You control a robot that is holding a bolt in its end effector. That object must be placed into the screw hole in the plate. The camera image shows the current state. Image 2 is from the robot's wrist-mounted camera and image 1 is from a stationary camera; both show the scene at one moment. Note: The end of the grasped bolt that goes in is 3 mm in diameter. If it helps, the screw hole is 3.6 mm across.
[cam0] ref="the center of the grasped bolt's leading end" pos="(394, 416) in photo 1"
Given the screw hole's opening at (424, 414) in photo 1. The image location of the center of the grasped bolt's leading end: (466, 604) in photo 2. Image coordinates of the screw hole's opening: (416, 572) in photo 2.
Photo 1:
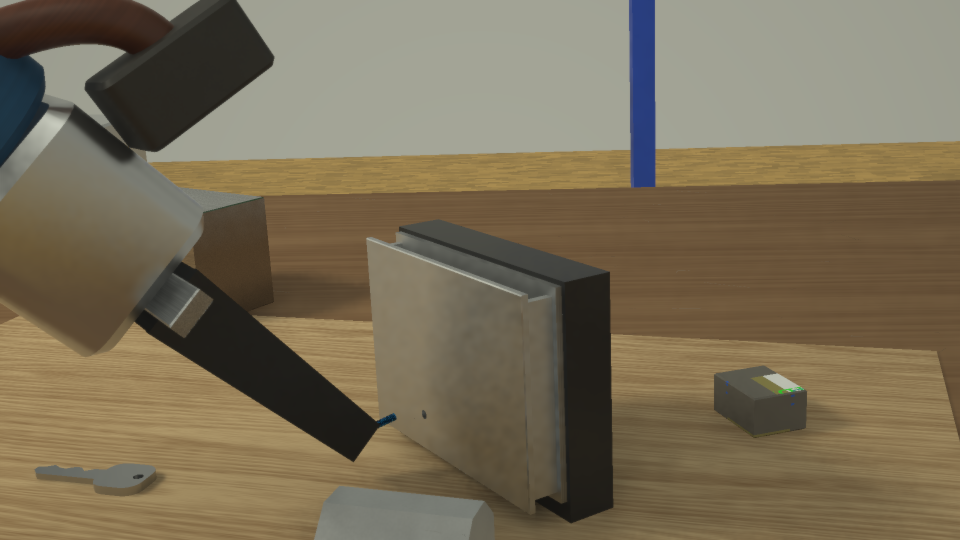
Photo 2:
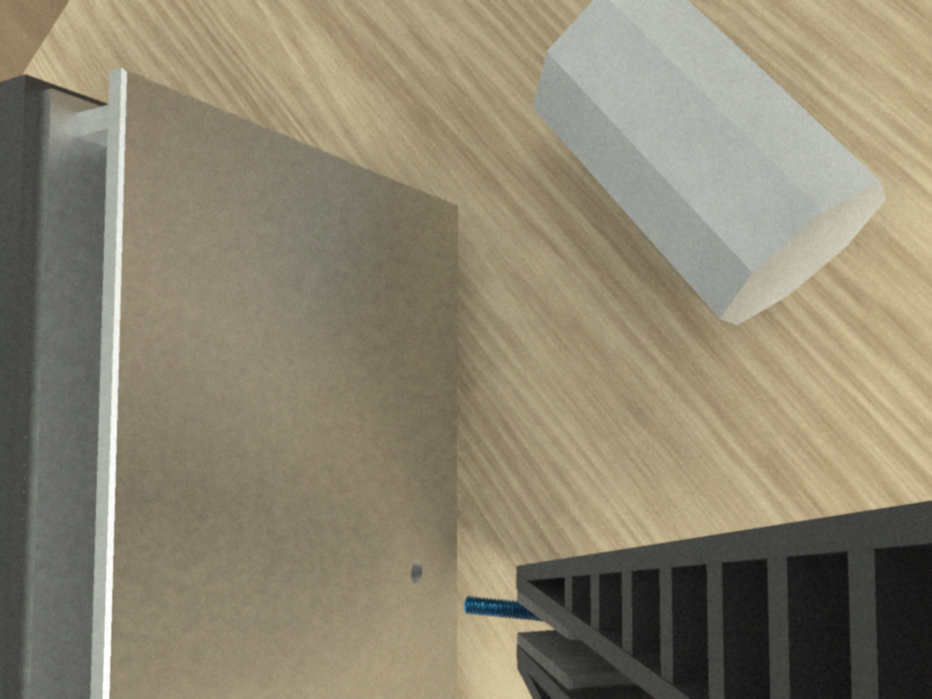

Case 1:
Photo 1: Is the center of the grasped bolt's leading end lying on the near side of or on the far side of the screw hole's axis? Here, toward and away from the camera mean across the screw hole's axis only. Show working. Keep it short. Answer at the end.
Photo 1: leading end at (394, 416), screw hole at (424, 414)
Photo 2: leading end at (466, 604), screw hole at (416, 572)
Let g be the gap along the axis, d the offset away from photo 1's camera, and s the offset downward in photo 1
s ≈ -2.3 mm
In photo 1 it looks 10.7 mm out along the axis: 0.89 g + 0.45 d = 10.7
In photo 2 it looks 4.1 mm across the axis (down is positive): 0.79 d - 0.62 s = 4.1
Solving: g = 10.3 mm, d = 3.4 mm
Answer: Far side
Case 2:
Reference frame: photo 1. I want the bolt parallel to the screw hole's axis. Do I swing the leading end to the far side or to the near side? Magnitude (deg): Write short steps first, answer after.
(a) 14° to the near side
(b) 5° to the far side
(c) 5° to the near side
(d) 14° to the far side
Leading end at (394, 416)
10 mm back along its center line: (371, 427)
If it were straight, that would be at (371, 423)
The difference has a component of 0.9 px to the far side
At about 1.11 px/mm, that's 0.9 / 1.11 = 0.8 mm
Its back end leans asin(0.8 / 10) = 5° that way, so its leading end points to the near side
Answer: b
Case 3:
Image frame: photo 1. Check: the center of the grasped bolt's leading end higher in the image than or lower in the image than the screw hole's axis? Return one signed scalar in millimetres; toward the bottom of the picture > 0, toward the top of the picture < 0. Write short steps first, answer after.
Leading end at (394, 416), screw hole at (424, 414)
Gap along the axis ≈ 10.3 mm
Pushed straight in, it lands at (418, 409)
Its miss has a component of 6.1 px toward the top of the picture
Scale that way ≈ 2.66 px/mm
Offset = 6.1 / 2.66 = 2.3 mm
Answer: -2.3
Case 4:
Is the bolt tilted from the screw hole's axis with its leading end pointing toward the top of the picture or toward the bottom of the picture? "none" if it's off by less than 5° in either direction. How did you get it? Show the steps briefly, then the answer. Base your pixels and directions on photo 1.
Leading end at (394, 416)
10 mm back along its center line: (371, 427)
If it were straight, that would be at (371, 423)
The difference has a component of 4.0 px toward the bottom of the picture
At about 2.72 px/mm, that's 4.0 / 2.72 = 1.5 mm
Its back end leans asin(1.5 / 10) = 9° that way, so its leading end points toward the top of the picture
Answer: Up
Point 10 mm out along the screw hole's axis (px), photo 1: (400, 421)
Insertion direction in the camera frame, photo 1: [0.83, -0.18, 0.52]
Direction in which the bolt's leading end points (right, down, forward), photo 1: [0.82, -0.34, 0.46]
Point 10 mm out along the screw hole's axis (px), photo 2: (467, 578)
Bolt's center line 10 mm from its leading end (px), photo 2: (525, 610)
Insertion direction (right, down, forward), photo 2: [-0.87, 0.03, 0.50]
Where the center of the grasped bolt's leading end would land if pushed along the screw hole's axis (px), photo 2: (414, 597)
